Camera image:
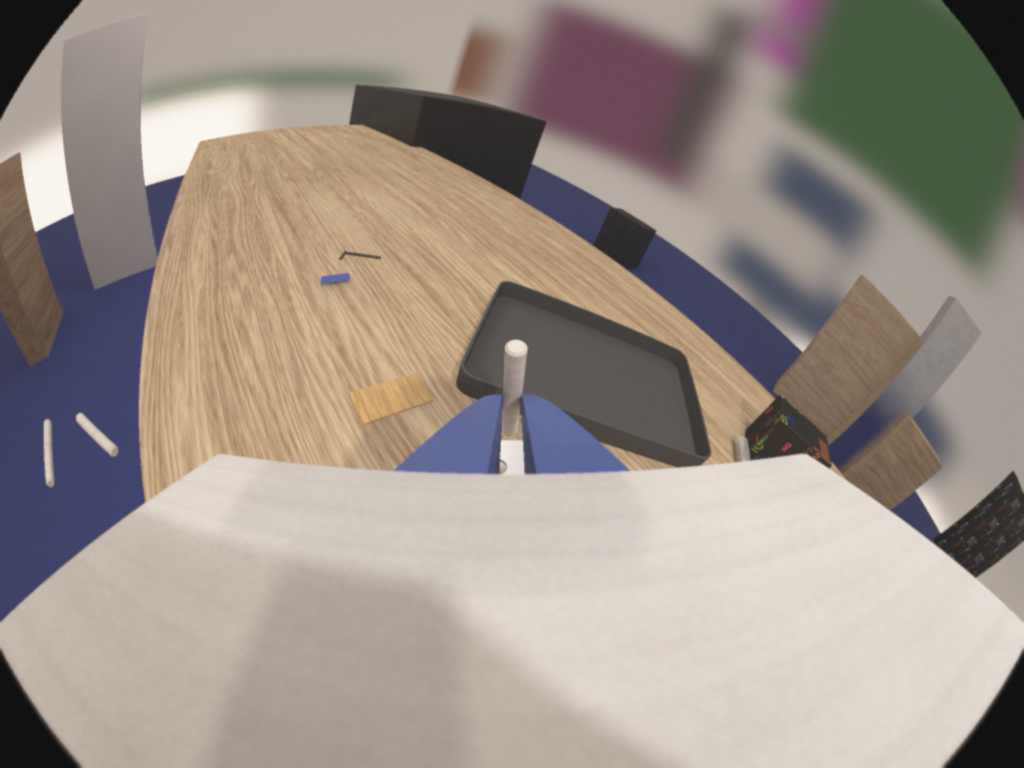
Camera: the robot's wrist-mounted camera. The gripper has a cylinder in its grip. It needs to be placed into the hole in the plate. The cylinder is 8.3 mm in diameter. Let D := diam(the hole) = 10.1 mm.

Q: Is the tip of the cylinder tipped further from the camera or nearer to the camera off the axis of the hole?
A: Further
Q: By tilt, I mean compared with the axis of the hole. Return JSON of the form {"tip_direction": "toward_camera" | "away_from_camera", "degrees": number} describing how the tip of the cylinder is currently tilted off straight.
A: {"tip_direction": "away_from_camera", "degrees": 8.6}
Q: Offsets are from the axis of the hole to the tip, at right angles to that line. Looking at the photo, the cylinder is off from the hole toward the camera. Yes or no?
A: No
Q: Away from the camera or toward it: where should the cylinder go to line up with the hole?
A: Toward it
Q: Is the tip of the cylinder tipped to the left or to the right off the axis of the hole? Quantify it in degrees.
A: 0.1° right
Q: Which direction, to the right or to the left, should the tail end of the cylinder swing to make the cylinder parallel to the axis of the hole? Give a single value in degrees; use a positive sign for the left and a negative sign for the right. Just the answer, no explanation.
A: -0.1
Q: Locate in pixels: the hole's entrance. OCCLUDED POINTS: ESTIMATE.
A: [498, 466]
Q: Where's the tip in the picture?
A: [509, 430]
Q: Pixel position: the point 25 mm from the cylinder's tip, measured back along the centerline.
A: [511, 405]
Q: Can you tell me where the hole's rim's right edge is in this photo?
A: [506, 467]
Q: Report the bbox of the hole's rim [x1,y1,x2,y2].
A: [489, 459, 506, 474]
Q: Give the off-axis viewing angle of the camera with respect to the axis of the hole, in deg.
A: 30.8
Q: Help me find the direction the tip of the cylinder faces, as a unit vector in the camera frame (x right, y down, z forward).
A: [-0.04, 0.58, 0.81]
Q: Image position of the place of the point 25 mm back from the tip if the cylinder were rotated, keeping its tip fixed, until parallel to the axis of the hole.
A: [512, 398]
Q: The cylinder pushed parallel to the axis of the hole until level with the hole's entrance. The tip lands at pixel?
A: [507, 462]
